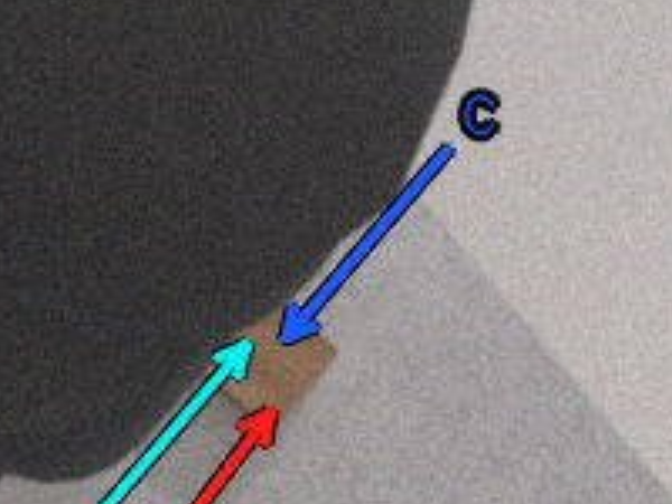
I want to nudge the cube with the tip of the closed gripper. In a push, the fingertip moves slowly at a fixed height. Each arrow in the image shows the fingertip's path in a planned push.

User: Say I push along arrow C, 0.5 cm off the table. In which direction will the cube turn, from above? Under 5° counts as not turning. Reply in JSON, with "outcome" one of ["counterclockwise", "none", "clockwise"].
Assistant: {"outcome": "none"}
